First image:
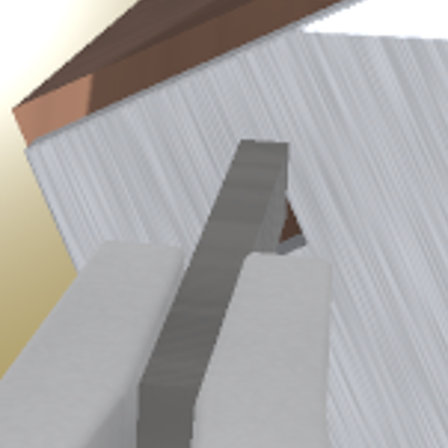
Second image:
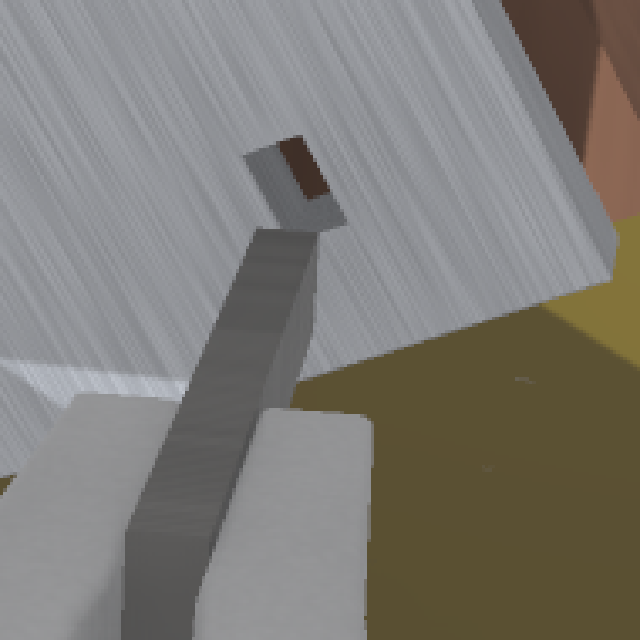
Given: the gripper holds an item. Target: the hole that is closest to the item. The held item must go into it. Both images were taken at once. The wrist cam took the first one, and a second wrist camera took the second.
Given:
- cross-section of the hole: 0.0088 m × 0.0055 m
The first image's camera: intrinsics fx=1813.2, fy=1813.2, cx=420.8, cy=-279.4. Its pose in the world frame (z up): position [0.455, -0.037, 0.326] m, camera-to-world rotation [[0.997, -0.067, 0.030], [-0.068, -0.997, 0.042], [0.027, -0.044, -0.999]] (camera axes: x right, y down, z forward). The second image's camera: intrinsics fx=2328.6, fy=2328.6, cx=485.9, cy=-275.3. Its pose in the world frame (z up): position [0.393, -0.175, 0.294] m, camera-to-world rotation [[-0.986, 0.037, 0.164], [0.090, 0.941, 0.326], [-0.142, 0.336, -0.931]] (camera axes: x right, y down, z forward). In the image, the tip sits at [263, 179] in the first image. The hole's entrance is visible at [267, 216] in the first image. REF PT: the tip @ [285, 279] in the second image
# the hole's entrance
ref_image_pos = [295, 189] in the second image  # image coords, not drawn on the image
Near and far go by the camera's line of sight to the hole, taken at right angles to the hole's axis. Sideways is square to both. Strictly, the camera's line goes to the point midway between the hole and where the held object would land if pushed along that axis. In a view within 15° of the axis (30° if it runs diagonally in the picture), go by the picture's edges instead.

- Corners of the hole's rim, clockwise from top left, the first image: [226, 189], [274, 167], [307, 244], [259, 266]
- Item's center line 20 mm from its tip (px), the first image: [231, 266]
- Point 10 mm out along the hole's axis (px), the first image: [261, 239]
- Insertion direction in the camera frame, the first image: [-0.03, 0.04, 1.00]
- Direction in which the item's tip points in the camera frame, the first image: [0.06, -0.15, 0.99]
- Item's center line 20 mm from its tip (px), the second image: [244, 387]
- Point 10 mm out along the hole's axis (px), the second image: [266, 257]
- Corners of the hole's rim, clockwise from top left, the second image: [241, 155], [301, 134], [348, 223], [289, 243]
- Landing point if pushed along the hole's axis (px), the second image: [299, 243]
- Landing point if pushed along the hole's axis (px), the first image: [266, 168]
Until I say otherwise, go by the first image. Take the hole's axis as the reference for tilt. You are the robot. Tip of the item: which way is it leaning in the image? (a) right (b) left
a
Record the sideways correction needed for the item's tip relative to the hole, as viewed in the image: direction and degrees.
Left, 5°
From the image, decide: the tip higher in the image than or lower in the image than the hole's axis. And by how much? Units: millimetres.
5 mm higher
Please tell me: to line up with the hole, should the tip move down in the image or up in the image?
Down
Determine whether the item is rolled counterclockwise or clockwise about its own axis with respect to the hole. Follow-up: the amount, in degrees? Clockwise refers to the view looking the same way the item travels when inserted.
28° clockwise
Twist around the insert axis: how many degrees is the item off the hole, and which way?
28°, clockwise
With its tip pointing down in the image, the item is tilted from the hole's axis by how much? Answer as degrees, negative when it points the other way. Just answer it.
-11
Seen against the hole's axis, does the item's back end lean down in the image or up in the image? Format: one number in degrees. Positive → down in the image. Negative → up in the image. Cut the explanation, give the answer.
11
